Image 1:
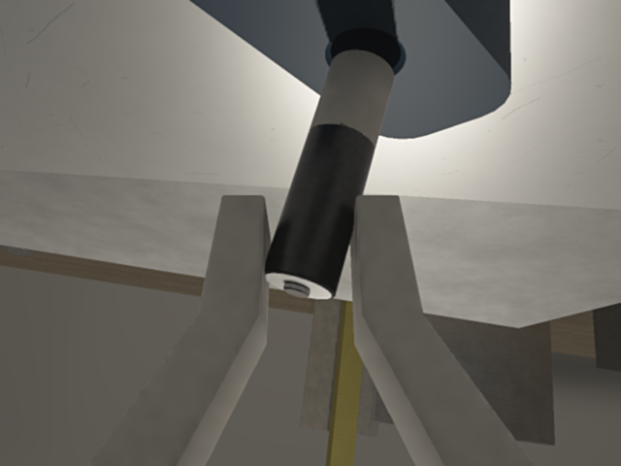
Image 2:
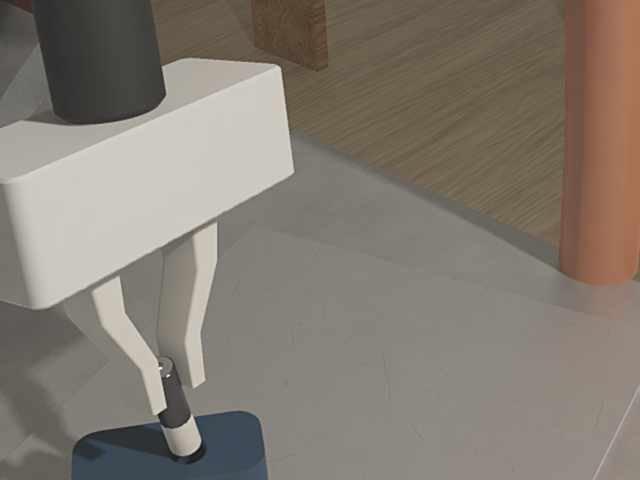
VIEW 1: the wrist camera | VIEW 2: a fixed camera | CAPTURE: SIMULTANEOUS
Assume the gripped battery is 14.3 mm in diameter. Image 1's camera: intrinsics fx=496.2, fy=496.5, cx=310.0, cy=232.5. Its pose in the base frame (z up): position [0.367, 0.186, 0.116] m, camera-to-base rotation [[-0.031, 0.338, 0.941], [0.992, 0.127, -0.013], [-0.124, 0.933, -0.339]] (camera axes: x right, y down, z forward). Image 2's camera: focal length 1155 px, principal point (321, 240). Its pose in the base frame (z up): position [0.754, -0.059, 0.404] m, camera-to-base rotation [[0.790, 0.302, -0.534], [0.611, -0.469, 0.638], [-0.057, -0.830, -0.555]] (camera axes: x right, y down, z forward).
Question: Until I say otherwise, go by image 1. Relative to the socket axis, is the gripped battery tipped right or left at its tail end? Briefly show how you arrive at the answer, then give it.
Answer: Tip at (362, 72)
50 mm back along its center line: (297, 286)
If it were straight, that would be at (338, 295)
The difference has a component of 41.3 px left
At about 5.43 px/mm, that's 41.3 / 5.43 = 7.6 mm
Its tail end leans asin(7.6 / 50) = 9° that way, so its tip points right
=> Left

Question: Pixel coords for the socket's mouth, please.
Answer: (365, 57)

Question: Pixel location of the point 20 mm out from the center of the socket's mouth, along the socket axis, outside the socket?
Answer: (356, 135)

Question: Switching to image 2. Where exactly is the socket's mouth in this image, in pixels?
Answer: (187, 450)

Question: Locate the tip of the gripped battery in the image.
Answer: (185, 443)

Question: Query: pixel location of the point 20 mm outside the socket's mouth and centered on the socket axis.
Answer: (181, 417)

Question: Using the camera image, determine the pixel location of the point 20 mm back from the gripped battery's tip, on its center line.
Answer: (174, 414)

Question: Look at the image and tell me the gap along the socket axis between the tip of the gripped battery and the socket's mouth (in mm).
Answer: 4.2

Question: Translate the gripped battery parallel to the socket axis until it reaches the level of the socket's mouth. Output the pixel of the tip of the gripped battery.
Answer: (186, 450)

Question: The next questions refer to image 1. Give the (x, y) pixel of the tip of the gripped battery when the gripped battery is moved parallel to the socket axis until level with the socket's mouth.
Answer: (364, 56)
